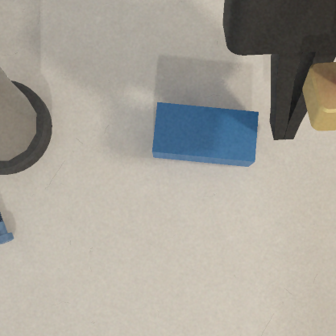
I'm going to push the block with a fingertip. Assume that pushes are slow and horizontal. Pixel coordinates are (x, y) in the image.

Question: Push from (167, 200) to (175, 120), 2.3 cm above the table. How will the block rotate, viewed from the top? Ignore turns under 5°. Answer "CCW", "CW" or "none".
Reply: CW

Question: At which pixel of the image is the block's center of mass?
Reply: (204, 135)
